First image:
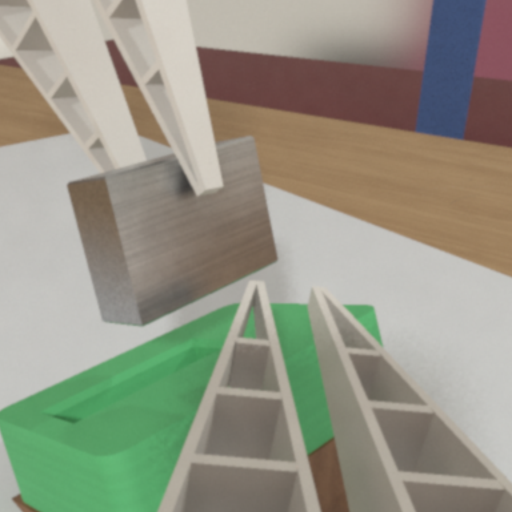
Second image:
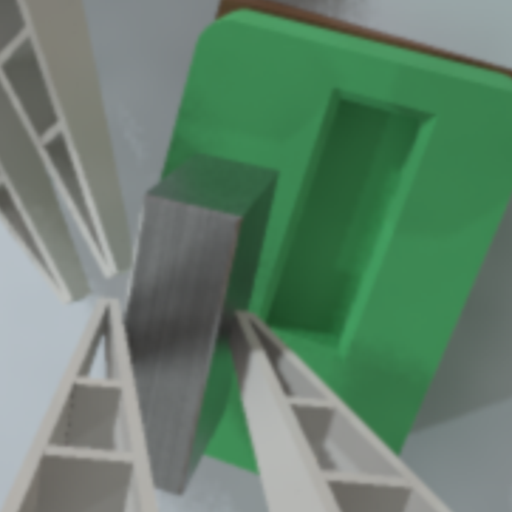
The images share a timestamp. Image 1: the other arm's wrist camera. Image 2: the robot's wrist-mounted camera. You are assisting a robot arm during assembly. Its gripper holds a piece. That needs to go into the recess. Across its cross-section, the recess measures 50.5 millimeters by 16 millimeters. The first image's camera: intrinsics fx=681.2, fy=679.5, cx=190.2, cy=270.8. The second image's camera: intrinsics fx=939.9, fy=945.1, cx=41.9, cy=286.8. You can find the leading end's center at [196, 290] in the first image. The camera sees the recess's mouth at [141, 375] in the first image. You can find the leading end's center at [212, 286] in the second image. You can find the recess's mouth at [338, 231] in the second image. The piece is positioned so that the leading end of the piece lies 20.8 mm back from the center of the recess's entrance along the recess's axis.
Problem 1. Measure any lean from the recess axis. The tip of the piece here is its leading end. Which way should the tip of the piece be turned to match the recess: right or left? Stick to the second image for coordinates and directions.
Left

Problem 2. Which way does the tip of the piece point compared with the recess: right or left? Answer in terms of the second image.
Right

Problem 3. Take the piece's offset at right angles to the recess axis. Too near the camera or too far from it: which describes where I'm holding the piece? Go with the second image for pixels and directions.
Too far from it.

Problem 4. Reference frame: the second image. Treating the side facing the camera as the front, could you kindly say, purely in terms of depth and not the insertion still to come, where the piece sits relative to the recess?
Behind it

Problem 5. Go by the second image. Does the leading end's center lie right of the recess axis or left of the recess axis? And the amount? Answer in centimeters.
Left, 1.96 cm

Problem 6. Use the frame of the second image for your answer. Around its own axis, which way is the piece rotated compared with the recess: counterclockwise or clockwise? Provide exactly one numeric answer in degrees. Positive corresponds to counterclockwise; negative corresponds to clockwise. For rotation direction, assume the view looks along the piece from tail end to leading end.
5

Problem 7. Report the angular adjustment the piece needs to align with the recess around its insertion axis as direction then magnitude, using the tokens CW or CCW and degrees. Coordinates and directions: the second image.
CW 5

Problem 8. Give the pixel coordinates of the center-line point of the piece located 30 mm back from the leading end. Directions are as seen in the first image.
[169, 176]

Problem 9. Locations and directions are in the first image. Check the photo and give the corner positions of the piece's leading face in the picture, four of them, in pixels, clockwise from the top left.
[106, 322], [237, 262], [275, 262], [143, 326]

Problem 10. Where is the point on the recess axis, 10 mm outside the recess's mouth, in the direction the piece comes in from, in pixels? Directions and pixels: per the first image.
[131, 341]

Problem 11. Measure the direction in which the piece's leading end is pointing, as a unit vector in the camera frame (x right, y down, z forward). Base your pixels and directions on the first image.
[0.22, 0.95, 0.22]

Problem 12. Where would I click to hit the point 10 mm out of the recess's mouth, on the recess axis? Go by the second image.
[336, 246]

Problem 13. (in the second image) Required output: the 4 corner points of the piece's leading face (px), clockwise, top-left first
[200, 155], [276, 172], [223, 407], [156, 386]

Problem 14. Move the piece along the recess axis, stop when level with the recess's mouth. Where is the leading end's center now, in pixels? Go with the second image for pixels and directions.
[228, 253]

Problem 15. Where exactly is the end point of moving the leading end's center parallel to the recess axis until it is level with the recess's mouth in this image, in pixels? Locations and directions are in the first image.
[216, 365]
